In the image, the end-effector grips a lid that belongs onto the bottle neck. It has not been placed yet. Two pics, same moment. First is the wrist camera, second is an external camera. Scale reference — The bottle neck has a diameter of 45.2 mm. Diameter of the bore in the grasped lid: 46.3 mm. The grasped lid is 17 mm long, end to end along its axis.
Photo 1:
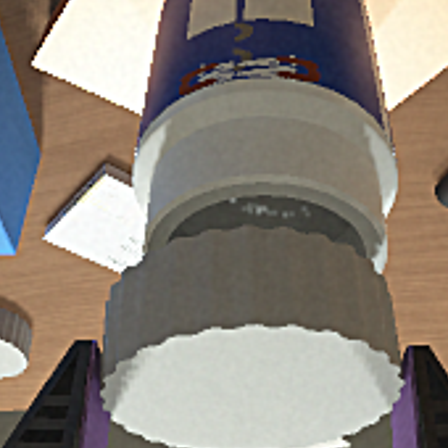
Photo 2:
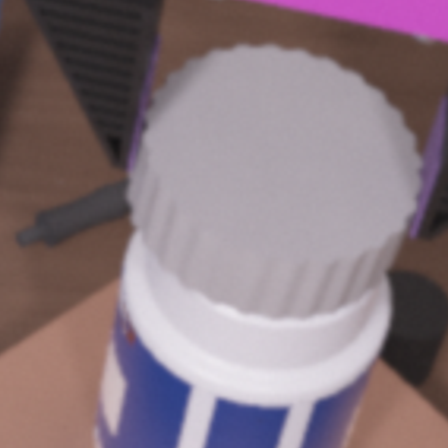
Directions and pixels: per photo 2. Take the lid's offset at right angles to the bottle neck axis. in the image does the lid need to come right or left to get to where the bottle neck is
right
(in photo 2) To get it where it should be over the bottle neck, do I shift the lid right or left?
right
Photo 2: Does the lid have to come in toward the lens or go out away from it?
out
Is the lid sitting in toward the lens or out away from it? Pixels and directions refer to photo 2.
in
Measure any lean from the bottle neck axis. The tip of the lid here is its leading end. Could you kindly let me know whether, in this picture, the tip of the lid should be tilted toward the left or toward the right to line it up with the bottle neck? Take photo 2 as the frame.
The tip should be tilted toward the right.
